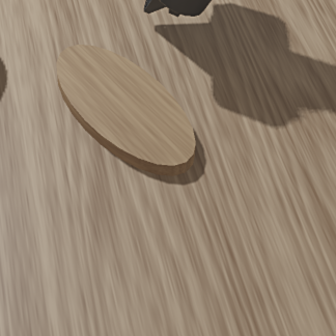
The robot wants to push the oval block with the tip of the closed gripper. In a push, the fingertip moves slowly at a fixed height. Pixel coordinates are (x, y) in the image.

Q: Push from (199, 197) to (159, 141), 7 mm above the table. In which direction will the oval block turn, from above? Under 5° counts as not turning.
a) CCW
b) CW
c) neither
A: c
